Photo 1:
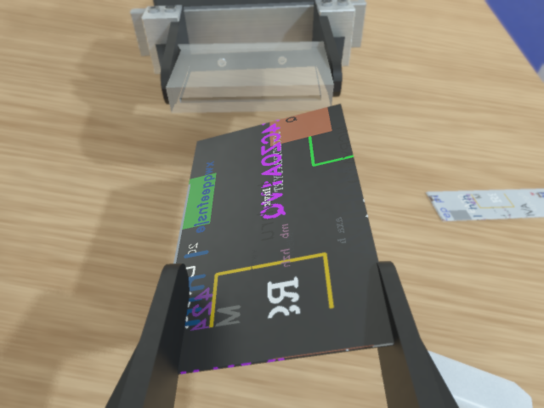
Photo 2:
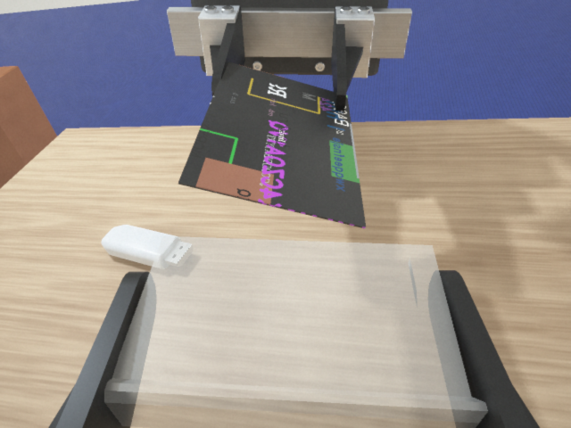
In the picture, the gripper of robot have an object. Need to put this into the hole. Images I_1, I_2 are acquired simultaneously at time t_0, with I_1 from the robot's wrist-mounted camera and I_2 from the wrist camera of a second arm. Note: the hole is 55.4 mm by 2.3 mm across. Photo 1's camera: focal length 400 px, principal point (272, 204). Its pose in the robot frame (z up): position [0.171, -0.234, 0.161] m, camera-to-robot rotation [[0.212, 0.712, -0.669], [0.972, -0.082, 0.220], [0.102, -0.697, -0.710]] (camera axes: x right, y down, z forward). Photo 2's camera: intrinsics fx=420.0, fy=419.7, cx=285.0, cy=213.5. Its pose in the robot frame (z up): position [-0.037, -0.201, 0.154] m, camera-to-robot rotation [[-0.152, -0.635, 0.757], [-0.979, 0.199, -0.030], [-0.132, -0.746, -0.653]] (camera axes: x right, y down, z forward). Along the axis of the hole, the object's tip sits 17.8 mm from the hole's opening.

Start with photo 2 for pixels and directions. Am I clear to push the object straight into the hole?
No. Swing the object's back end 3.0 deg closer to the camera, pivoting on its tip. Roll it 15.8 deg clockwise, as seen from its back end. Shift the object 6.5 mm right and 0.6 mm closer to the camera. Then push it straight in.

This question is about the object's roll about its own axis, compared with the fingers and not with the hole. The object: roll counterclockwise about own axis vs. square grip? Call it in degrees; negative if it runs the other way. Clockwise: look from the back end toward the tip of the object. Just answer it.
+15.8
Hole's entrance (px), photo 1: (250, 99)
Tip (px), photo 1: (266, 123)
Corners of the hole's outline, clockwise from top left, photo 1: (179, 97), (321, 95), (320, 100), (180, 103)
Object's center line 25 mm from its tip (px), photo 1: (266, 169)
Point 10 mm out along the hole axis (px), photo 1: (249, 112)
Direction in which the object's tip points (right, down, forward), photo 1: [-0.01, -0.72, 0.69]
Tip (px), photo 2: (274, 206)
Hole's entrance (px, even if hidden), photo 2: (295, 255)
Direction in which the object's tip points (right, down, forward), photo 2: [-0.05, 0.65, -0.76]
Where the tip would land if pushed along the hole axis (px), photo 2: (269, 255)
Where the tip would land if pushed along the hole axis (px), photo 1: (267, 99)
